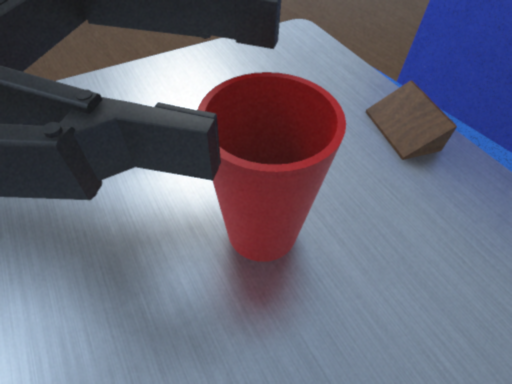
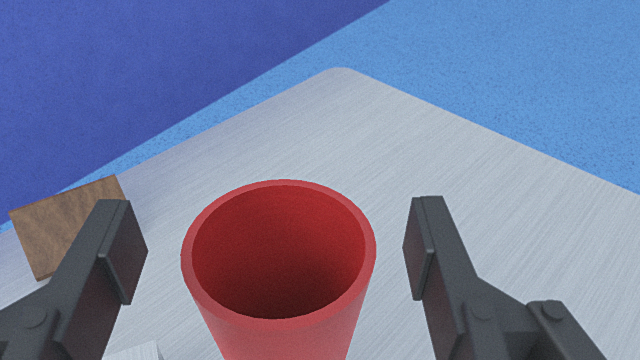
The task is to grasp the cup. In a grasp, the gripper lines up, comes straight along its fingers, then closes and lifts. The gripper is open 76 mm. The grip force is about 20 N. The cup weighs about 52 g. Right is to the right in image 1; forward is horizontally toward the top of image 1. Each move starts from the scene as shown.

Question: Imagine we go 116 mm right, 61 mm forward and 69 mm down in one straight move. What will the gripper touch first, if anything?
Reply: The cup

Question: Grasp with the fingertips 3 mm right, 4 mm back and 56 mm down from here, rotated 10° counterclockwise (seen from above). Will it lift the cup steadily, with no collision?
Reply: Yes.

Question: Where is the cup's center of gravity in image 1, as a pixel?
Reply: (265, 185)

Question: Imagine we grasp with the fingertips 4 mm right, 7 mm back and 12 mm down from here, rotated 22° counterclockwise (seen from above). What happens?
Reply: It's held firmly, and lifts cleanly.

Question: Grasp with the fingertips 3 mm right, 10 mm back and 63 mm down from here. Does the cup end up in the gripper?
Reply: Yes.

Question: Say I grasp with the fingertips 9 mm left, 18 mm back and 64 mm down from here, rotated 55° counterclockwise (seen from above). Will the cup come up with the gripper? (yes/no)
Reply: no
